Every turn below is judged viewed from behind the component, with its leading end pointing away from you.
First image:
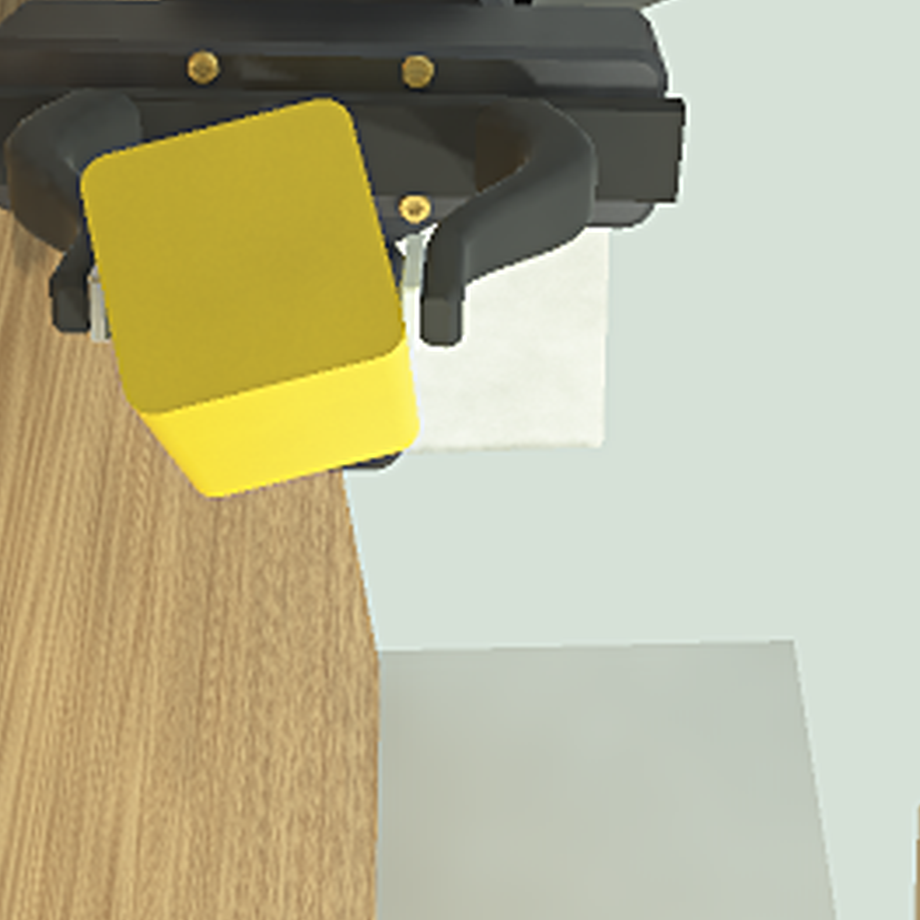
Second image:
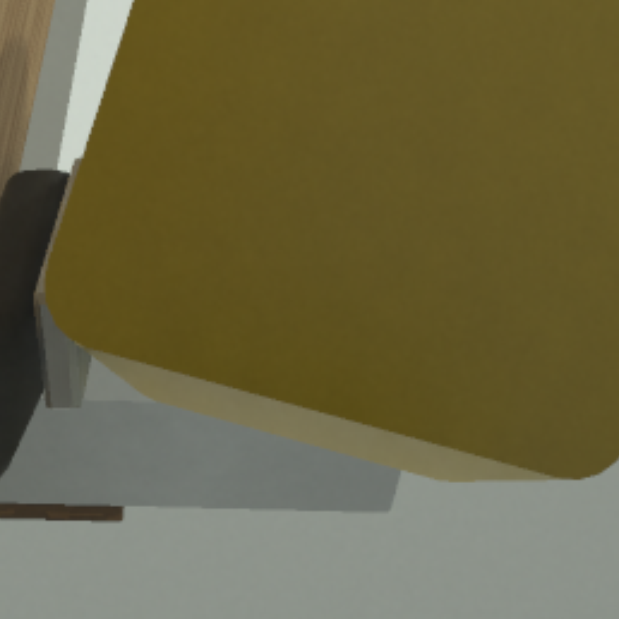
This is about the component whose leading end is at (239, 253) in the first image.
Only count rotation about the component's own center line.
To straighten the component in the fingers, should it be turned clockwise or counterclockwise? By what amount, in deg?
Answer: counterclockwise, 17°
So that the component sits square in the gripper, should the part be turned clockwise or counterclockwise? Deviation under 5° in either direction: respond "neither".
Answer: counterclockwise
